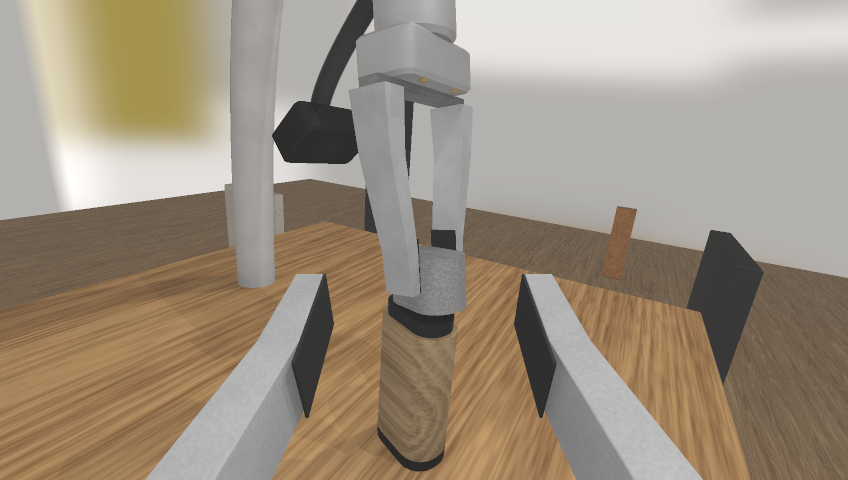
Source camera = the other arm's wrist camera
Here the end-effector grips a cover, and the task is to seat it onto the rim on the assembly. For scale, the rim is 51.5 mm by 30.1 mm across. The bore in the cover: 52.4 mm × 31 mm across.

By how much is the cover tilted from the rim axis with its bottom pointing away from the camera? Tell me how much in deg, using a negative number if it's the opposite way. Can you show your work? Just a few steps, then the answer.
If it were straight, the cover would be seen about 64° from end-on
It's seen about 73° from end-on
Its back end leans 73 - 64 = 9° away from the camera, so its bottom points toward the camera
=> -9
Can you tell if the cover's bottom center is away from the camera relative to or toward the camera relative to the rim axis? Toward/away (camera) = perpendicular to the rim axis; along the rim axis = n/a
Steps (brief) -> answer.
Bottom at (428, 302), rim at (420, 306)
Gap along the axis ≈ 5.8 mm
Pushed straight on, it lands at (427, 310)
Its miss has a component of 3.8 px toward the camera
Scale that way ≈ 0.7 px/mm
Offset = 3.8 / 0.7 = 5.4 mm
=> Toward
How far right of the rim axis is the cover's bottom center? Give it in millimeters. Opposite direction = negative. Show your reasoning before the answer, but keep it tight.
Bottom at (428, 302), rim at (420, 306)
Gap along the axis ≈ 5.8 mm
Pushed straight on, it lands at (427, 310)
Its miss has a component of 7.8 px right
Scale that way ≈ 1.51 px/mm
Offset = 7.8 / 1.51 = 5.2 mm
=> 5.2
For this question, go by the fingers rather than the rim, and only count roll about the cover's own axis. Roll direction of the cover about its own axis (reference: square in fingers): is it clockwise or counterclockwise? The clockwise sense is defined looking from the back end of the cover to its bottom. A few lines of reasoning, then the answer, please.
Across its bottom, its midline runs from (406, 308) to (449, 297)
Square in the fingers, that would run from (413, 310) to (442, 296)
So it's rolled about 21° clockwise
=> Clockwise
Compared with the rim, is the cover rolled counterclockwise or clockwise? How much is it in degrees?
Clockwise, 4 degrees
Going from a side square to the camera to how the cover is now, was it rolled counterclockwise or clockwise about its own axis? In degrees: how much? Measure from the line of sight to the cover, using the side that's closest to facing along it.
Counterclockwise, 35 degrees
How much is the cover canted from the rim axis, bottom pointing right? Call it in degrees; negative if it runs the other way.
7
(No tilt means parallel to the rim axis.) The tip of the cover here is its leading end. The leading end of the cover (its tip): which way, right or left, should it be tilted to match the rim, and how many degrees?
Left, 7°
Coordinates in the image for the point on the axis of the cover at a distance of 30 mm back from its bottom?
(426, 257)
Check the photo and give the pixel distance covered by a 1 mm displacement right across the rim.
1.5
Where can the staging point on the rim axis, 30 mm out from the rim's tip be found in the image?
(423, 264)
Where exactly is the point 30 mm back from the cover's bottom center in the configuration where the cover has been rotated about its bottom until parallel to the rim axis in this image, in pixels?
(432, 259)
